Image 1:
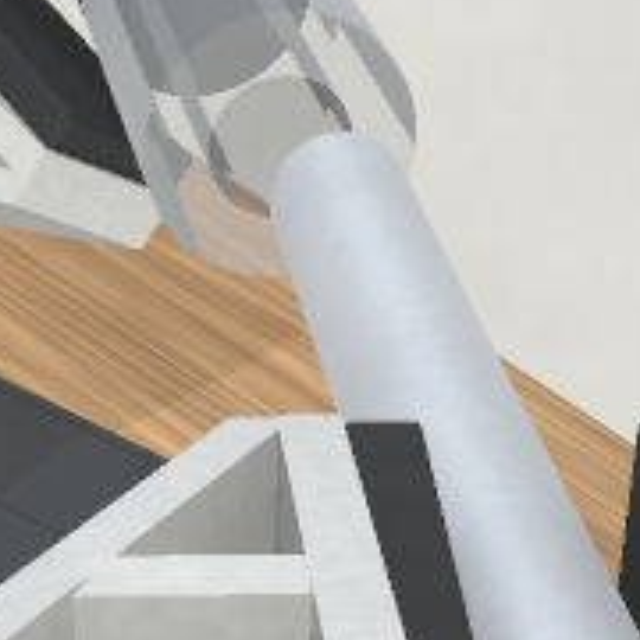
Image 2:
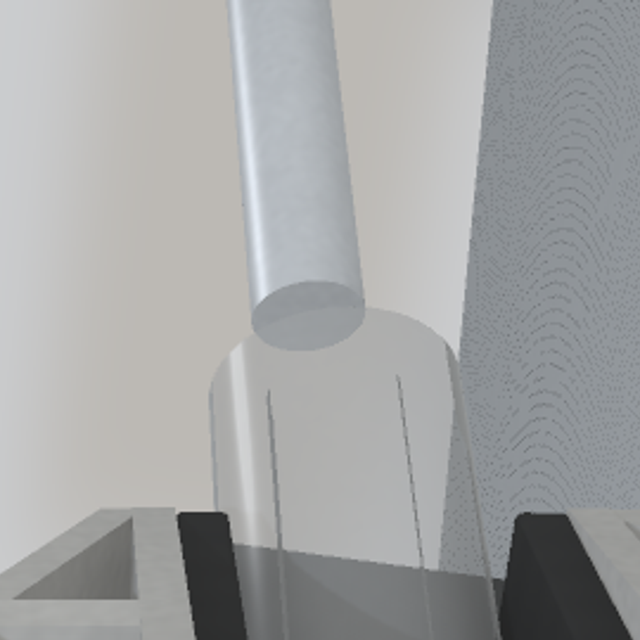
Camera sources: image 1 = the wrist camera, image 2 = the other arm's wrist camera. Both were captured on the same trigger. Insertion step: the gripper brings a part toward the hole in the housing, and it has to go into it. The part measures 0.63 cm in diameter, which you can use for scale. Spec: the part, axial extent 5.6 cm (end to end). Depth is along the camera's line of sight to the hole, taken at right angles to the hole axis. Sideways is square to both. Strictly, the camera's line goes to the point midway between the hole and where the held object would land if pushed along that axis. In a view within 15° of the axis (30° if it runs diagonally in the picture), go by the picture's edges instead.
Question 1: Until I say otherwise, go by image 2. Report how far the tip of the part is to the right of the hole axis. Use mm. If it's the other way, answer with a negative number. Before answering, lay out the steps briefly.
Tip at x=308, y=317, hole at x=333, y=394
Gap along the axis ≈ 6.7 mm
Pushed straight in, it lands at x=316, y=409
Its miss has a component of 18.0 px left
Scale that way ≈ 18.97 px/mm
Offset = 18.0 / 18.97 = 0.9 mm
=> -0.9
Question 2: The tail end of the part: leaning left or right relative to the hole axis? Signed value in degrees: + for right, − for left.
0
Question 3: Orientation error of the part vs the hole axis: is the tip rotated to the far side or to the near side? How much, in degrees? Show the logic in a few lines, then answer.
Tip at x=308, y=317
20 mm back along its center line: x=282, y=49
If it were straight, that would be at x=286, y=76
The difference has a component of 28.4 px to the near side
At about 13.45 px/mm, that's 28.4 / 13.45 = 2.1 mm
Its tail end leans asin(2.1 / 20) = 6° that way, so its tip points to the far side
=> 6° to the far side
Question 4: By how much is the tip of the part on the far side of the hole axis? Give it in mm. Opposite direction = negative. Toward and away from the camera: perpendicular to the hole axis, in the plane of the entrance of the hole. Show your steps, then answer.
Image 2: tip at x=308, y=317, hole at x=333, y=394
Image 1: tip at x=338, y=200, hole at x=281, y=147
Let g be the gap along the axis, d the offset away from image 2's camera, and s the offset to the right in image 2
s ≈ -1.0 mm
In image 2 it looks 4.4 mm out along the axis: 0.76 g - 0.64 d = 4.4
In image 1 it looks 3.3 mm out along the axis: 0.41 g + 0.86 d + 0.3 s = 3.3
Solving: g = 6.6 mm, d = 1.0 mm
=> 1.0
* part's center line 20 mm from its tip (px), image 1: x=408, y=364
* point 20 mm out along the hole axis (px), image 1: x=371, y=326
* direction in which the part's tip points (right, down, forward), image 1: [-0.07, -0.51, 0.86]
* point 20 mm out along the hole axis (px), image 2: x=307, y=134
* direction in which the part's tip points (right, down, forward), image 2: [0.02, 0.91, -0.42]
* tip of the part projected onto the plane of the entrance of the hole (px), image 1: x=310, y=146
